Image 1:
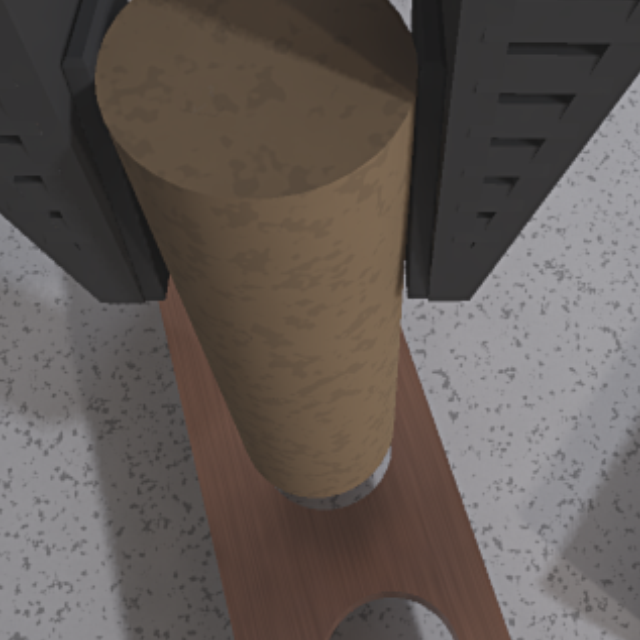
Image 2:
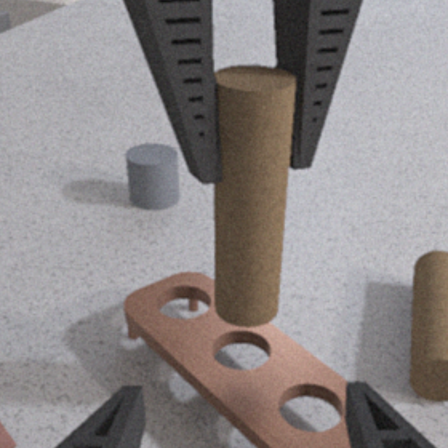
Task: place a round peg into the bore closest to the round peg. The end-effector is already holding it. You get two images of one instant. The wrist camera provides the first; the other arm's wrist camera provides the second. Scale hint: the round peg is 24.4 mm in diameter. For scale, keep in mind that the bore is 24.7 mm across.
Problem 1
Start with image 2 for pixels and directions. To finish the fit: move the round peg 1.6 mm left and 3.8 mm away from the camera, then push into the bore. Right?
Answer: Yes. It's already straight, so go ahead.
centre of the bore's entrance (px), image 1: [326, 444]
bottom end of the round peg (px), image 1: [318, 423]
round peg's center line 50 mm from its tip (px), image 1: [294, 280]
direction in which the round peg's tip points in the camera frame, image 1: [-0.05, 0.45, 0.89]
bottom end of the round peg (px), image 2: [246, 307]
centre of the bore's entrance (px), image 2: [241, 349]
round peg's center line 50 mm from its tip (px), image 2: [250, 188]
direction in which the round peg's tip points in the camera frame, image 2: [-0.05, 0.78, 0.63]
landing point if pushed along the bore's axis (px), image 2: [245, 355]
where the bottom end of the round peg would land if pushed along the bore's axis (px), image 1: [325, 466]
